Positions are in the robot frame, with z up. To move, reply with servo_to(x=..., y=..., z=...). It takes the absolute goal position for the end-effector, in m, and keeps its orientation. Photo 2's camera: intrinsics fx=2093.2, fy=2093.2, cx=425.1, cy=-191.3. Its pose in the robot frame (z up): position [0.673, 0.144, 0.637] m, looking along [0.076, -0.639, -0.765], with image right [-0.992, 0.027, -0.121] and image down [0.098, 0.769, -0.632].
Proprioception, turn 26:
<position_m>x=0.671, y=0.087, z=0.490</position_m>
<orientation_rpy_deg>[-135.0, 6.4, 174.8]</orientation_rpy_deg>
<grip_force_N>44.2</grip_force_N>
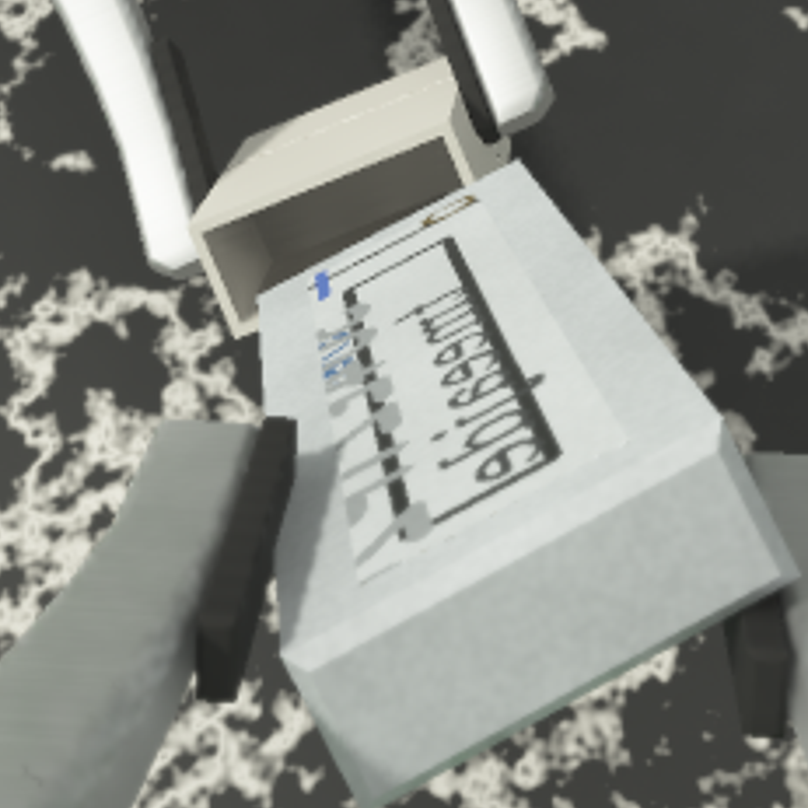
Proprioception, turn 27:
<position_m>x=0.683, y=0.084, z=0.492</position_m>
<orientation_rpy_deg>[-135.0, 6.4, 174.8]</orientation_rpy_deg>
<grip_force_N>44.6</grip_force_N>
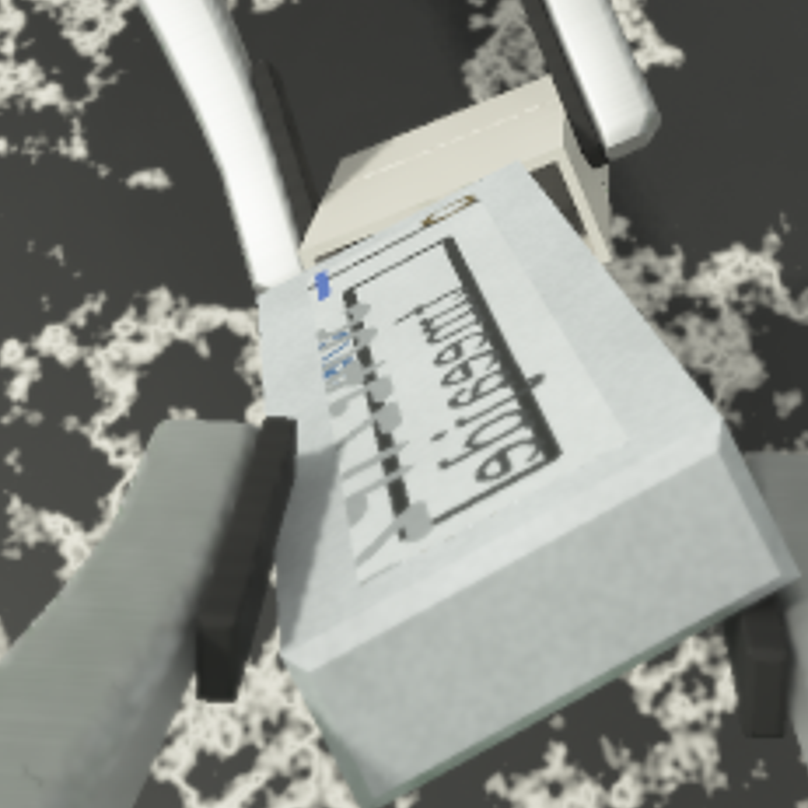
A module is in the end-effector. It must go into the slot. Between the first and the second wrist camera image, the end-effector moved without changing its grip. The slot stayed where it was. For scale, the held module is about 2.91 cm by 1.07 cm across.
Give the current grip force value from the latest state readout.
44.6 N
